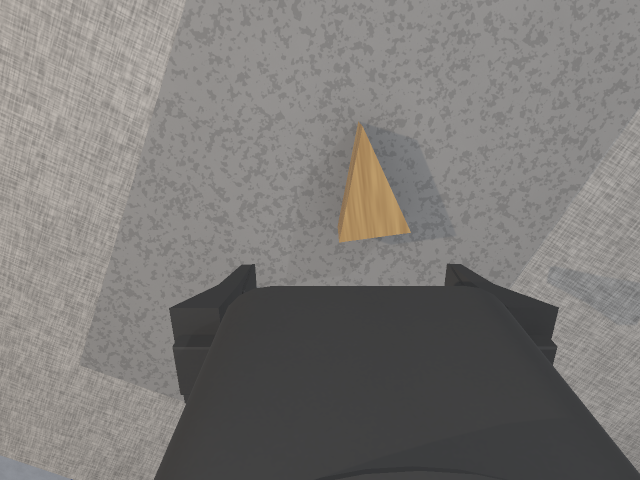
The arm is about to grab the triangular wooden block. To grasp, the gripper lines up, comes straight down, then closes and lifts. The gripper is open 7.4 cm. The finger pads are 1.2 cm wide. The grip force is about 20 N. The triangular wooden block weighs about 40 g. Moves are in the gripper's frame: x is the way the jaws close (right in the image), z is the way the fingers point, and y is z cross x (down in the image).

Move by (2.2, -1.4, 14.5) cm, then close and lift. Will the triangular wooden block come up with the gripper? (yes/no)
yes

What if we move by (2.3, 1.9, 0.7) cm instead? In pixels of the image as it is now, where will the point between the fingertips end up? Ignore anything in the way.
(402, 310)

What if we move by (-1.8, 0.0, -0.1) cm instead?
(304, 278)
